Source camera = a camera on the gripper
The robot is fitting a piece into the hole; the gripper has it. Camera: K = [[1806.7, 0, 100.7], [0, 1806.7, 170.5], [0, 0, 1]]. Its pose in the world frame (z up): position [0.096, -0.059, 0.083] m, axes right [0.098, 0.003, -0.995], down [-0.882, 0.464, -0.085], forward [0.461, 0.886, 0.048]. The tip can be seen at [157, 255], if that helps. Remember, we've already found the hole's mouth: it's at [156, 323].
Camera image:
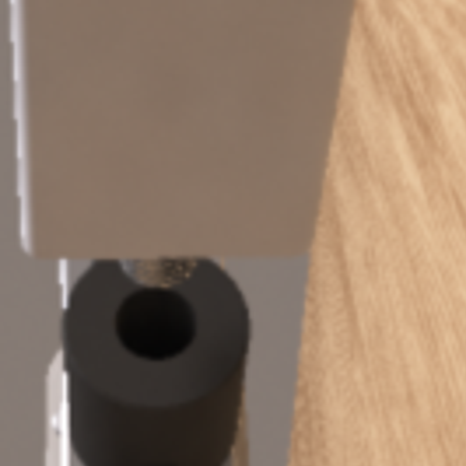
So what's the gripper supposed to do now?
It's lined up and straight, so guide it straight in.
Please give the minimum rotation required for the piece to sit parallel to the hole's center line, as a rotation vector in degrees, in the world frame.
[-1, 0, 0]
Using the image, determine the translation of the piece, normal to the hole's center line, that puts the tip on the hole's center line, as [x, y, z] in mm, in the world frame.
[-0.2, 0.0, -0.1]
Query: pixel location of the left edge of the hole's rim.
[114, 321]
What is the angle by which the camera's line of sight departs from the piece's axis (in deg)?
30.1
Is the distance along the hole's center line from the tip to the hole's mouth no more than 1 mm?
No
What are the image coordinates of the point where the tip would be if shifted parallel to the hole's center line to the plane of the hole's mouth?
[154, 321]
